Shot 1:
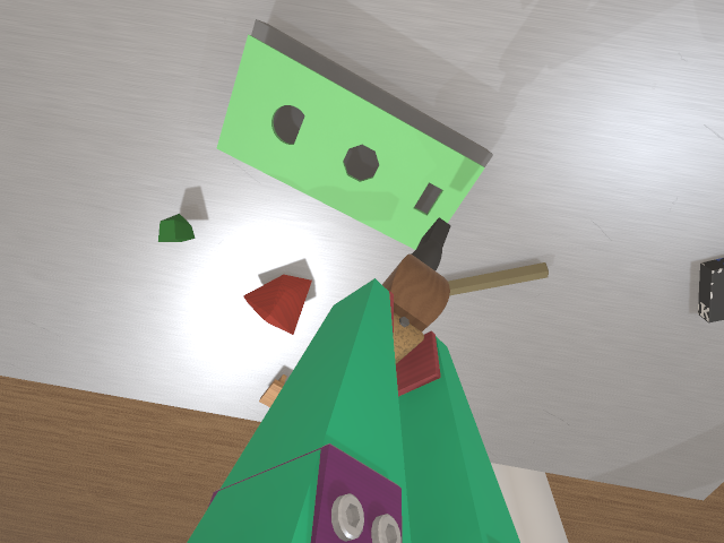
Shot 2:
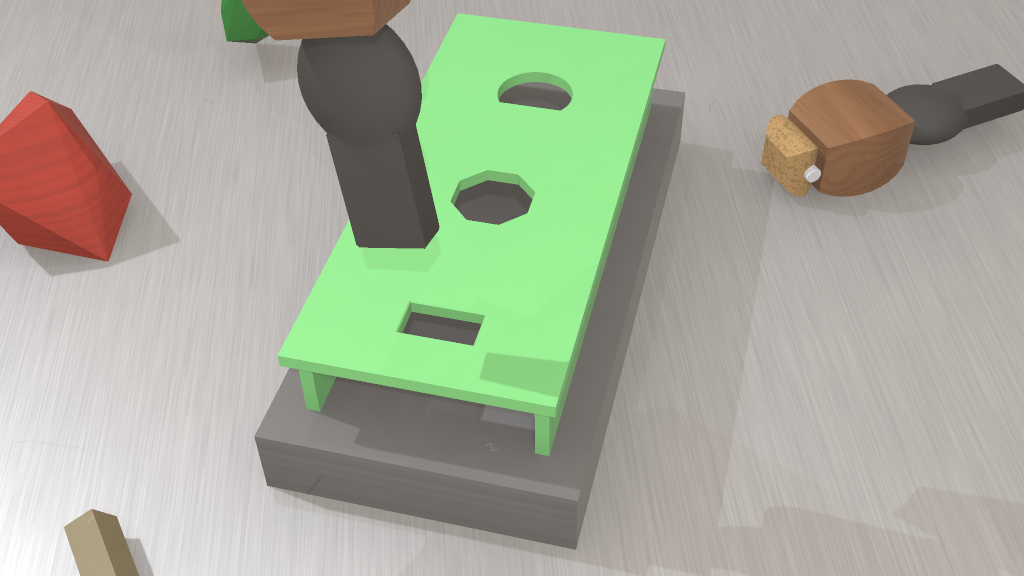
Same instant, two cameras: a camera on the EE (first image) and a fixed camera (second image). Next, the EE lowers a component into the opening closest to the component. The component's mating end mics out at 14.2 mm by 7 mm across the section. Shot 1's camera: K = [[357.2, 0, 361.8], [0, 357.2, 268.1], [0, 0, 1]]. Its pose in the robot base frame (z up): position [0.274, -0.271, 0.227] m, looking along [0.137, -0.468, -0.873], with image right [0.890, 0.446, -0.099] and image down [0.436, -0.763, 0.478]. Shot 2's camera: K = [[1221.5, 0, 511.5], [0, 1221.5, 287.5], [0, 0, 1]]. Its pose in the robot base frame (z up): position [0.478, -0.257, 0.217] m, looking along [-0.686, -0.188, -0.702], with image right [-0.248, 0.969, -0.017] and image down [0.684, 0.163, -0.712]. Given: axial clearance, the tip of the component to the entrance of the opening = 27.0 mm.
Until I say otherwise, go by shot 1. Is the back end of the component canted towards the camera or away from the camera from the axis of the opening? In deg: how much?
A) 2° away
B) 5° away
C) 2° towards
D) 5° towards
A

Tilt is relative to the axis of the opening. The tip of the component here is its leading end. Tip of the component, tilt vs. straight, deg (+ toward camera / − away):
2°

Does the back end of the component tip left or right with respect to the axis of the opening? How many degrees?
left, 17°

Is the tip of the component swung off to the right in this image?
Yes.

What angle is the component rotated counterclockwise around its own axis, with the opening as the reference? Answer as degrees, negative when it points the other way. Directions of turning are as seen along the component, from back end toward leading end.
-4

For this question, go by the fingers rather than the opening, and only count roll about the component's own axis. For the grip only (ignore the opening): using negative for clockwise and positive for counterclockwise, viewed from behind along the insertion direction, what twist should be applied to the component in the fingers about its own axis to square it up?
-21°

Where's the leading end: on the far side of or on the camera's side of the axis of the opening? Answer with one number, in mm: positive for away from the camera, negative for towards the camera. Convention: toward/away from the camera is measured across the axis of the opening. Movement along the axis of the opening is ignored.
7.5

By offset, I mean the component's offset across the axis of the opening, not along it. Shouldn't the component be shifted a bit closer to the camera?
Yes
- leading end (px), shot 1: (436, 231)
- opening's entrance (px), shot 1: (428, 199)
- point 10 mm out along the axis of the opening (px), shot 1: (429, 205)
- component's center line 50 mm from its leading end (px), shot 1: (409, 292)
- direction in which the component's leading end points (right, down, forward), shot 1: [0.36, -0.54, 0.76]
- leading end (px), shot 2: (398, 239)
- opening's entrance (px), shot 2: (441, 322)
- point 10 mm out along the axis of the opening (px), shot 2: (438, 287)
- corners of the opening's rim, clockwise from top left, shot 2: (410, 301), (484, 314), (473, 344), (397, 331)
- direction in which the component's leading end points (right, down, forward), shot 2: [0.17, 0.85, 0.50]
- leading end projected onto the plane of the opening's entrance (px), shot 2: (409, 338)
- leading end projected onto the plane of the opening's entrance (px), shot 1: (432, 212)
